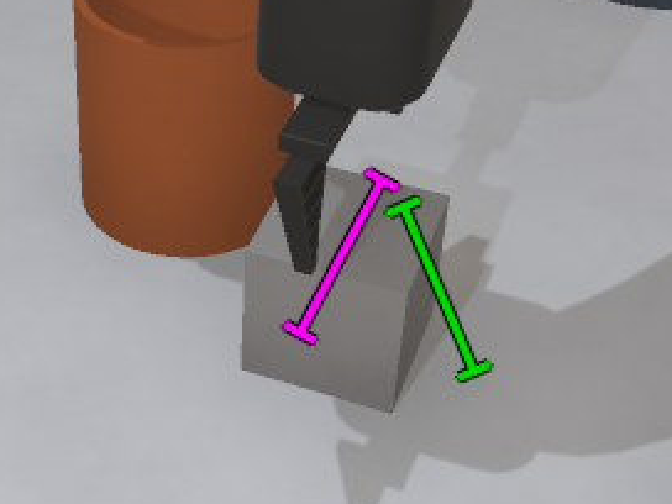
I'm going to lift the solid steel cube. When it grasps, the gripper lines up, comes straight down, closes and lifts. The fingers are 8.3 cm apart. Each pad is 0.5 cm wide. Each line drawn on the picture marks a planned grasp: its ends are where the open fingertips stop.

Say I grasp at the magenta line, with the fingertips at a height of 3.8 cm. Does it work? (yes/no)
yes
